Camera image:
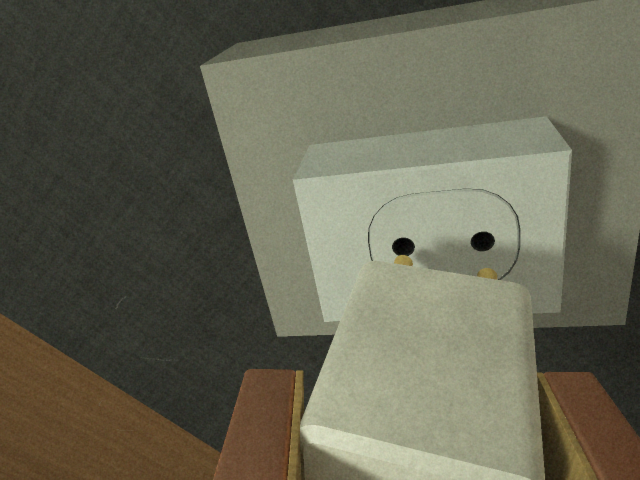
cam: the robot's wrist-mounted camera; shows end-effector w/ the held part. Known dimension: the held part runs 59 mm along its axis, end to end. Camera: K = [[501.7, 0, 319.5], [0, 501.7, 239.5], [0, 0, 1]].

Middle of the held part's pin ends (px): (444, 267)
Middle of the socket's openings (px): (442, 244)
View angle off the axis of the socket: 31°
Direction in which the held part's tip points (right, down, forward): [0.29, -0.53, 0.80]

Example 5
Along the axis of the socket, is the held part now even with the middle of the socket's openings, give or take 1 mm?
No
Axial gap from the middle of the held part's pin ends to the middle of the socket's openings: 8.7 mm
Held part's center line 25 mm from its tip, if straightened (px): (452, 341)
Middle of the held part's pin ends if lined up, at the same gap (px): (444, 263)
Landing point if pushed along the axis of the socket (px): (442, 248)

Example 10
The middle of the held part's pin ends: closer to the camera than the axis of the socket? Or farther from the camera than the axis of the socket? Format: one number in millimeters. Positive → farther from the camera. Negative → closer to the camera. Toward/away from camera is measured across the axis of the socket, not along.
1.1

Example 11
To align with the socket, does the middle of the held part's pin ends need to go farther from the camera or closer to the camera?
Closer

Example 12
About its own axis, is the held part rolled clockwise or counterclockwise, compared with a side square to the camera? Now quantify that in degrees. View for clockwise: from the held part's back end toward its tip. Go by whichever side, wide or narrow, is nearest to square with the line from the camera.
0°

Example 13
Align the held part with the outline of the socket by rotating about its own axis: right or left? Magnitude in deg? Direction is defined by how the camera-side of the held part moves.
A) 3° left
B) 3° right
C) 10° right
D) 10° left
D

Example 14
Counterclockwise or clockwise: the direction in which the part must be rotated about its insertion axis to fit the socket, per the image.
counterclockwise
